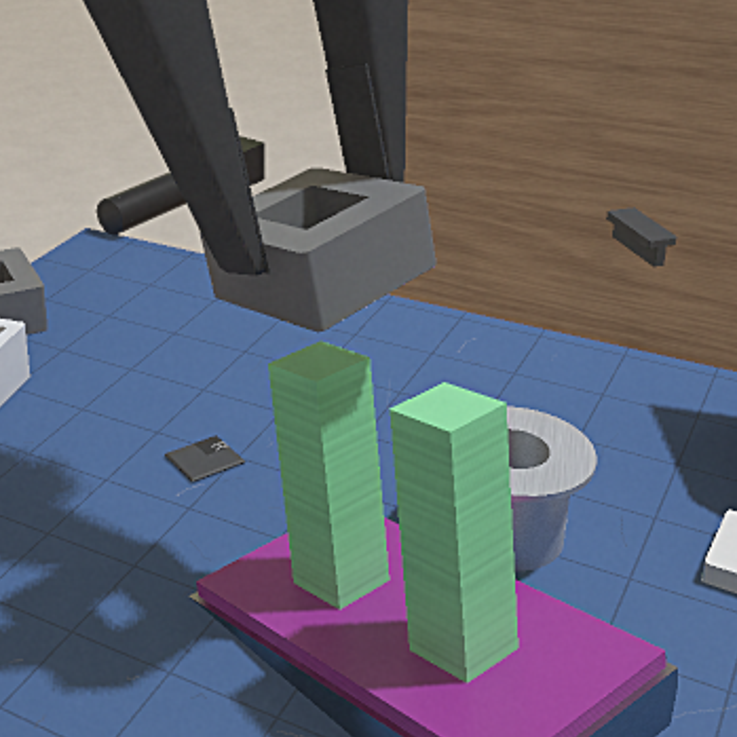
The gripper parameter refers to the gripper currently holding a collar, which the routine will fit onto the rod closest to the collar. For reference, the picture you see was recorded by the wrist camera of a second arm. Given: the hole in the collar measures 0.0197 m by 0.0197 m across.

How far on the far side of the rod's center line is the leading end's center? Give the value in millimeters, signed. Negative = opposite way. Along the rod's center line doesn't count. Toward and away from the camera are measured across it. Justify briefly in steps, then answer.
Leading end at (323, 281), rod at (318, 360)
Gap along the axis ≈ 21.5 mm
Pushed straight on, it lands at (331, 364)
Its miss has a component of 5.2 px closer to the camera
Scale that way ≈ 1.64 px/mm
Offset = 5.2 / 1.64 = 3.2 mm
=> -3.2
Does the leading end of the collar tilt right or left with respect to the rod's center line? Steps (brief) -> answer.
Leading end at (323, 281)
10 mm back along its center line: (316, 243)
If it were straight, that would be at (319, 241)
The difference has a component of 3.6 px left
At about 4.31 px/mm, that's 3.6 / 4.31 = 0.8 mm
Its back end leans asin(0.8 / 10) = 5° that way, so its leading end points right
=> Right
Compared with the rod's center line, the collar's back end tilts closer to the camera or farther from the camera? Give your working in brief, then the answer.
Leading end at (323, 281)
10 mm back along its center line: (316, 243)
If it were straight, that would be at (319, 241)
The difference has a component of 1.1 px closer to the camera
At about 1.31 px/mm, that's 1.1 / 1.31 = 0.8 mm
Its back end leans asin(0.8 / 10) = 5° that way, so its leading end points farther from the camera
=> Closer
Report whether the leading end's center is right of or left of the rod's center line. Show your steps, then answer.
Leading end at (323, 281), rod at (318, 360)
Gap along the axis ≈ 21.5 mm
Pushed straight on, it lands at (331, 364)
Its miss has a component of 12.8 px right
Scale that way ≈ 4.14 px/mm
Offset = 12.8 / 4.14 = 3.1 mm
=> Right
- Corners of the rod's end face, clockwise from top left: (267, 363), (320, 340), (369, 357), (316, 381)
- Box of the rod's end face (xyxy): [267, 340, 369, 381]
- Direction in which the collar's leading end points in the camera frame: [0.22, 0.89, 0.39]
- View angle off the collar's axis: 66 degrees
